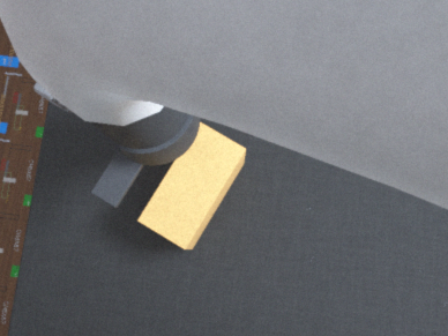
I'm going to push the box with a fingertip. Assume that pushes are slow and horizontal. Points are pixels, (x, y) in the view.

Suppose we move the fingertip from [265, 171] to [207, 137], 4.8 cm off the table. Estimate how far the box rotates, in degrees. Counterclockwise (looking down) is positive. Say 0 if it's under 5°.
35

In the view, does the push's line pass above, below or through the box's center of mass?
Above it

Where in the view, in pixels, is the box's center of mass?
[195, 189]

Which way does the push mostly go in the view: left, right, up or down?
left
